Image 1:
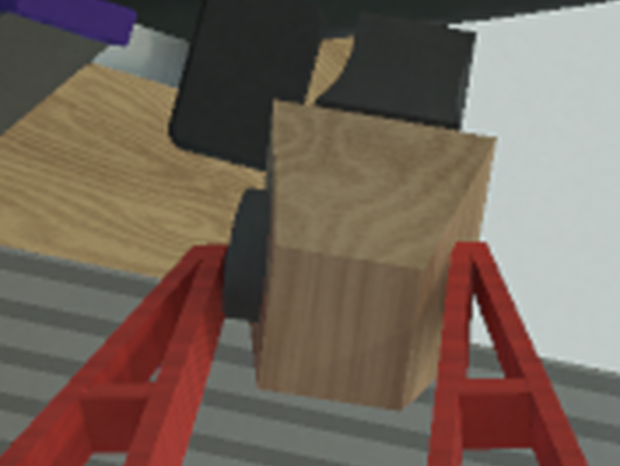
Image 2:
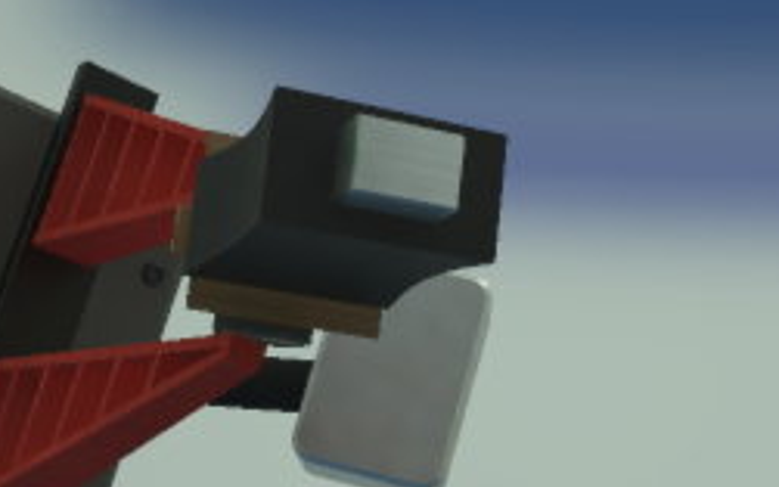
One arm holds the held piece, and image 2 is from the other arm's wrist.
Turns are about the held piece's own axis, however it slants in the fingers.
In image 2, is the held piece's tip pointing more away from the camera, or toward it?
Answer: toward
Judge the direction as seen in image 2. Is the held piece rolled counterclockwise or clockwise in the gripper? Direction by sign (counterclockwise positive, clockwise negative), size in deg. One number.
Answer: +10.9
